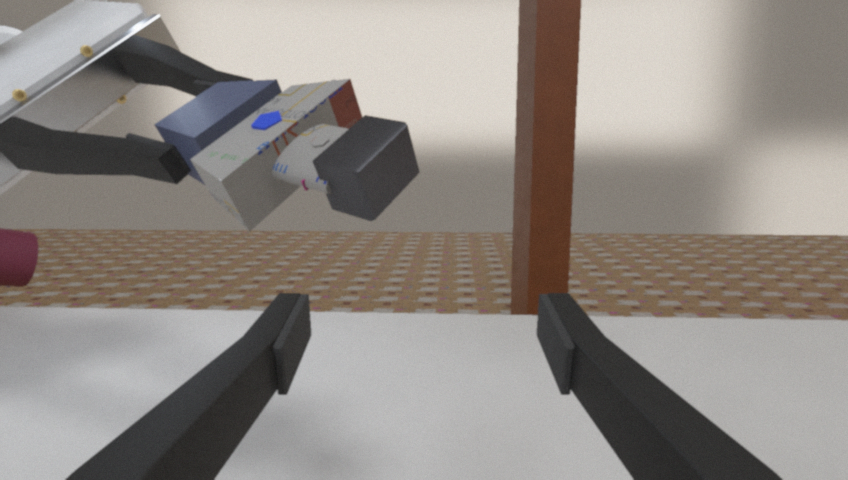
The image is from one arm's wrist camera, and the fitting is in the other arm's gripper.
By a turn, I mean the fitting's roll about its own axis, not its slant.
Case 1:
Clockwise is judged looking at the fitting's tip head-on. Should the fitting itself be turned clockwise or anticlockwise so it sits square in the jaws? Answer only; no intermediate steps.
anticlockwise
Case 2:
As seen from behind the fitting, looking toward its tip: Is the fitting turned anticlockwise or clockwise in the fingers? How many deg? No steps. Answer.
4.4° anticlockwise
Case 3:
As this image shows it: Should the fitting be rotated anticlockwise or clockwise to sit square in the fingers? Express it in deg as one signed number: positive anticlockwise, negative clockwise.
4.4
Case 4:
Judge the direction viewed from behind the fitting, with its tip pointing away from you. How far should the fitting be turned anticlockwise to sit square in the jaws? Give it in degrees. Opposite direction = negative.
-4.4
